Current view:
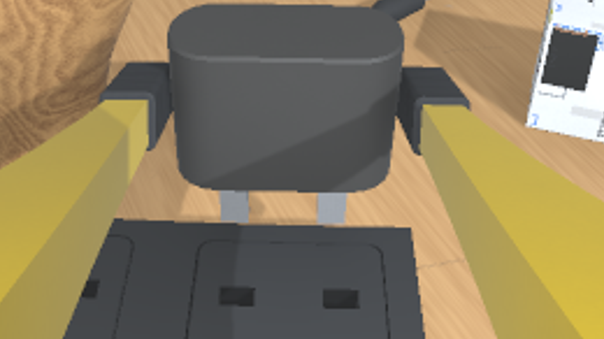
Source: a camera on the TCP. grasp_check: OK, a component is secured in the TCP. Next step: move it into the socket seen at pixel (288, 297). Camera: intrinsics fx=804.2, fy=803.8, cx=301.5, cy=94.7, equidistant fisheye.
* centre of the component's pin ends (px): (282, 218)
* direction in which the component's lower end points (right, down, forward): [-0.03, 0.81, 0.58]
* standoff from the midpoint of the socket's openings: 0.1 mm
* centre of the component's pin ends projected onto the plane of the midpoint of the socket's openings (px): (282, 219)
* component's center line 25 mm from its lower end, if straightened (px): (284, 134)
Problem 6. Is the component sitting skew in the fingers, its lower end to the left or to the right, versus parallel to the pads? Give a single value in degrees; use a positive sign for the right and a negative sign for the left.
0.0
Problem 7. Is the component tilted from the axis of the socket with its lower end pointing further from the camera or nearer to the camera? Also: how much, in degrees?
0.0°
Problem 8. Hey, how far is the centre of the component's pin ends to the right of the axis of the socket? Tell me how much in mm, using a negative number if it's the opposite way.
-1.7
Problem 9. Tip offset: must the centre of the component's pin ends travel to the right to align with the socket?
yes
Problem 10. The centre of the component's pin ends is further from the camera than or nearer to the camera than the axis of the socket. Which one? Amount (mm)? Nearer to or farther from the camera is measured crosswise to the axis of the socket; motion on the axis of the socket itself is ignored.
further, 23.8 mm
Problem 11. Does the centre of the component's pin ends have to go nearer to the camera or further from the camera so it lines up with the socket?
nearer
